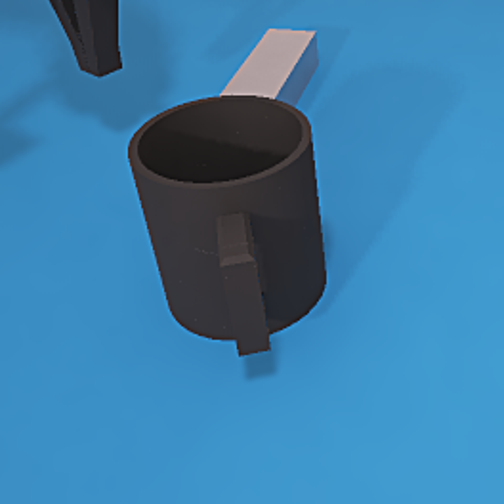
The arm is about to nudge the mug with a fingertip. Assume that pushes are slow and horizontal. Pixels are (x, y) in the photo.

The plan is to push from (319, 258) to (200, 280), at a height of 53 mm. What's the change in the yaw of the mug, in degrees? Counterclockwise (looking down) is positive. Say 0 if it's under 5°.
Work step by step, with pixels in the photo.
In the photo, it goes mostly left.
The center of mass is at (239, 234). Projected to the push's height, it's at (232, 198).
The push's line passes below the center of mass.
Pushing left, below the center of mass, turns it clockwise.
Answer: -30
